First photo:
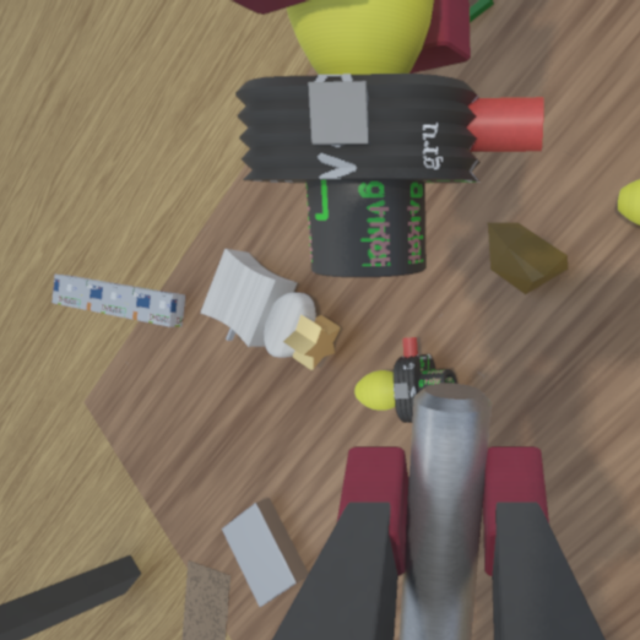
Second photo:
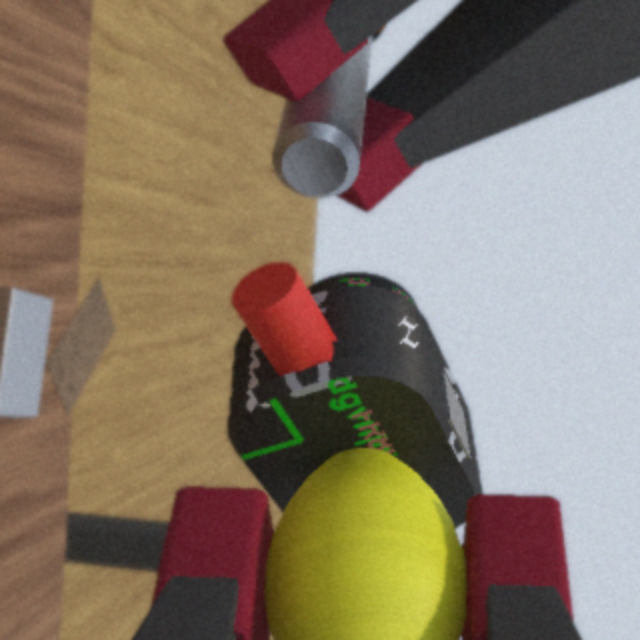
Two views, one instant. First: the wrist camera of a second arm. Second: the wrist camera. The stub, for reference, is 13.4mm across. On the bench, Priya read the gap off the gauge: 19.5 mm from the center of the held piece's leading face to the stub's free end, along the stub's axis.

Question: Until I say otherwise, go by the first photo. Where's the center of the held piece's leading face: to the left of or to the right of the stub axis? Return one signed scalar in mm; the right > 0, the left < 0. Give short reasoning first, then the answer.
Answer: Leading end at [369, 270], stub at [453, 390]
Gap along the axis ≈ 19.5 mm
Pushed straight on, it lands at [364, 384]
Its miss has a component of 89.4 px to the left
Scale that way ≈ 5.86 px/mm
Offset = 89.4 / 5.86 = 15.3 mm
Answer: -15.3
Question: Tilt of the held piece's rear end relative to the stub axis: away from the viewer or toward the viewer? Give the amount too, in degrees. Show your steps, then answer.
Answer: If it were straight, the held piece would be seen about 86° from end-on
It's seen about 83° from end-on
Its rear end leans 86 - 83 = 3° toward the viewer, so its leading end points away from the viewer
Answer: toward, 3°
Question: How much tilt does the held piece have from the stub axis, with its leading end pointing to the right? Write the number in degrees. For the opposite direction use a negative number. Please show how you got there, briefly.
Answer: Leading end at [369, 270]
30 mm back along its center line: [362, 75]
If it were straight, that would be at [378, 78]
The difference has a component of 15.4 px to the left
At about 6.54 px/mm, that's 15.4 / 6.54 = 2.4 mm
Its rear end leans asin(2.4 / 30) = 5° that way, so its leading end points to the right
Answer: 5
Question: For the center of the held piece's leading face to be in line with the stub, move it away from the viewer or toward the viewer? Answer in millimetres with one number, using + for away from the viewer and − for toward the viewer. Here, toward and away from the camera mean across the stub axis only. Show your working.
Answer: The first photo: leading end at [369, 270], stub at [453, 390]
The second photo: leading end at [354, 320], stub at [314, 167]
Let g be the gap along the axis, d the offset away from the first photo's camera, and s the offset to the right in the first photo
s ≈ -15.3 mm
In the first photo it looks 18.8 mm out along the axis: 0.96 g + 0.27 d + 0.02 s = 18.8
In the second photo it looks 9.4 mm across the axis (right is positive): -0.74 d - 0.67 s = 9.4
Solving: g = 19.6 mm, d = 1.2 mm
Answer: -1.2
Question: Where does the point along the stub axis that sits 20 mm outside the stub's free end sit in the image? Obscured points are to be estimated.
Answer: [462, 274]
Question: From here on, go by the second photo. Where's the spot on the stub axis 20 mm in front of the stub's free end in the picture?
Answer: [301, 243]
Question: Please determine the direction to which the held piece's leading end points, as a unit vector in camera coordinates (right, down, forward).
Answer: [-0.07, -0.65, 0.75]
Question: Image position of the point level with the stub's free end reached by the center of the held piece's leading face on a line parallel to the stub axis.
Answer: [361, 242]
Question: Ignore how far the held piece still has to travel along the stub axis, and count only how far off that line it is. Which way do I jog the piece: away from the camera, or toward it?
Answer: toward
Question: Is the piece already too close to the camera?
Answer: No
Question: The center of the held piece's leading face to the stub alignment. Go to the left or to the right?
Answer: left
